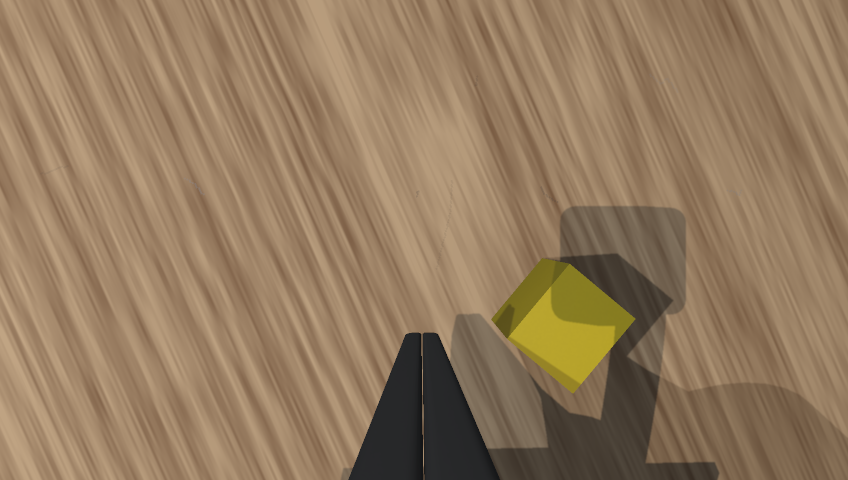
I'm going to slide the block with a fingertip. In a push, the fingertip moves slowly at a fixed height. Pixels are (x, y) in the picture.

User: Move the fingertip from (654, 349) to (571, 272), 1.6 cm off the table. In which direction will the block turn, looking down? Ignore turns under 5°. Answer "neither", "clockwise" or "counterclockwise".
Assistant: counterclockwise
